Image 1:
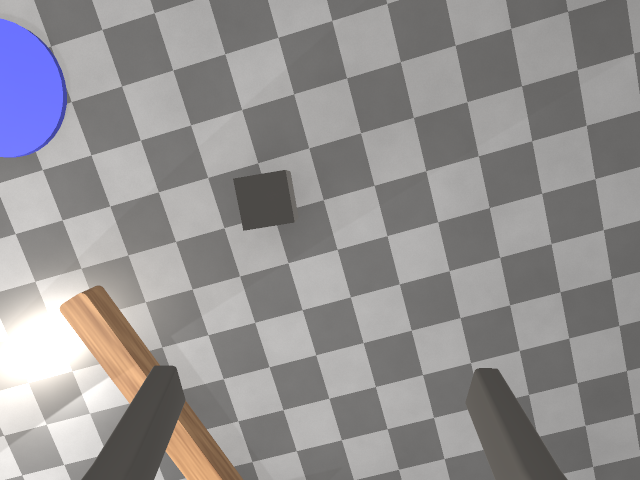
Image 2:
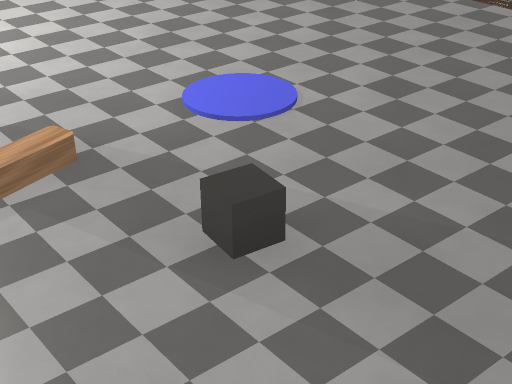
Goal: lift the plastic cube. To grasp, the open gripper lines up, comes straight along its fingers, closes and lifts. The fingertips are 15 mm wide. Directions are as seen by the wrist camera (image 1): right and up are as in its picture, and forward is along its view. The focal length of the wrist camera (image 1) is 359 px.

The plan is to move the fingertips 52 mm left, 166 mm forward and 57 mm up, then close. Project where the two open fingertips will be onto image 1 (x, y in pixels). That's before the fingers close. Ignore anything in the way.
[197, 216] and [303, 216]

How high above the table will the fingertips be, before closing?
5 mm

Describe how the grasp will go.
It's held firmly, and lifts cleanly.
